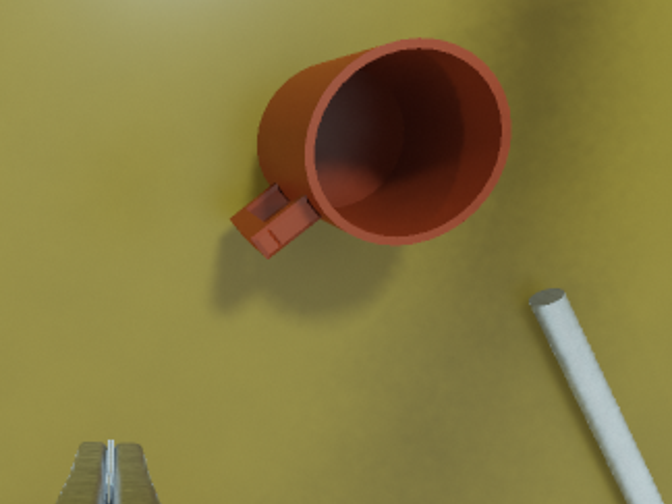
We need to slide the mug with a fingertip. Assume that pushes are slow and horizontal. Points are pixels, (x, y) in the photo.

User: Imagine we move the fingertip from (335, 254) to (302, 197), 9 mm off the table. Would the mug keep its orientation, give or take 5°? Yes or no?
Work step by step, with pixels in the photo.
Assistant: In the photo, it goes mostly up.
The center of mass is at (347, 150). Projected to the push's height, it's at (327, 148).
The push's line passes left of the center of mass.
Pushing up, left of the center of mass, turns it clockwise.
Answer: No
